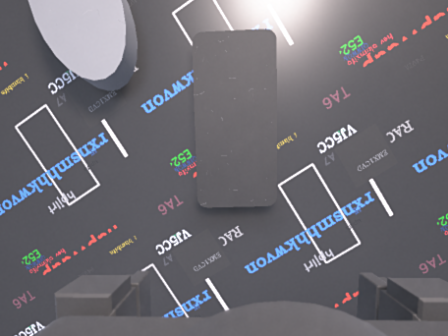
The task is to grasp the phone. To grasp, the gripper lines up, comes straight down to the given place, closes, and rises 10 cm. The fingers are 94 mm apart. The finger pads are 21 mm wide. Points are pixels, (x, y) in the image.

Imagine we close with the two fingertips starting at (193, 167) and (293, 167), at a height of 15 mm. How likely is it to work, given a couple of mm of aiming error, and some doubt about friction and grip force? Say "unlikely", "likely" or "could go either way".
unlikely
